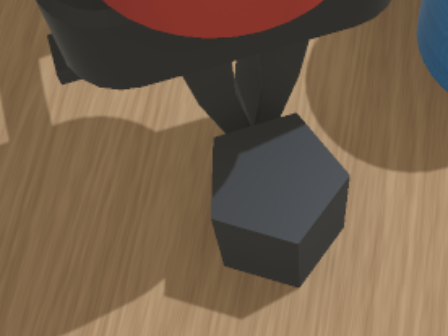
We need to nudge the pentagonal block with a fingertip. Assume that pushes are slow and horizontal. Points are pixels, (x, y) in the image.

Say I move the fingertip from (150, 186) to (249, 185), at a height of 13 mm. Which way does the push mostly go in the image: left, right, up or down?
right

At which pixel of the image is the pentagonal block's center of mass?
(276, 204)

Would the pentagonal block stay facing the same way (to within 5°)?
No
